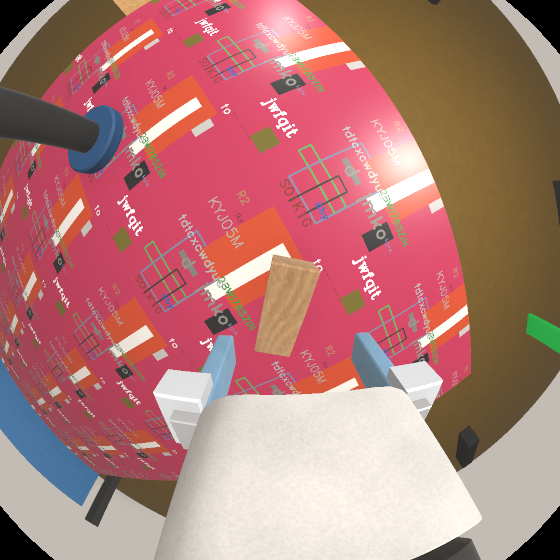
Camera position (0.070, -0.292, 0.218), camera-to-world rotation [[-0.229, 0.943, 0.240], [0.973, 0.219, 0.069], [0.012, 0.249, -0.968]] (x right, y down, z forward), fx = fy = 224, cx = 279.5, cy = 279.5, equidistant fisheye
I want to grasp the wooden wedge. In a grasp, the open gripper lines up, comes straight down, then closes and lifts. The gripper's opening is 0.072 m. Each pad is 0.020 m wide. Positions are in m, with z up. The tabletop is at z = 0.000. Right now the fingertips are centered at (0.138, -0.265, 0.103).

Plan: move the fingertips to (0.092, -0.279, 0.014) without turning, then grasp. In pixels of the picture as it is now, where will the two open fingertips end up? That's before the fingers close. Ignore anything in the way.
(246, 251) and (324, 251)

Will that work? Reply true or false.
false

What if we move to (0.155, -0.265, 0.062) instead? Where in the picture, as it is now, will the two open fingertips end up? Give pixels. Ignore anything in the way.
(240, 339) and (329, 337)

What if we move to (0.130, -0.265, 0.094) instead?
(239, 331) and (352, 329)
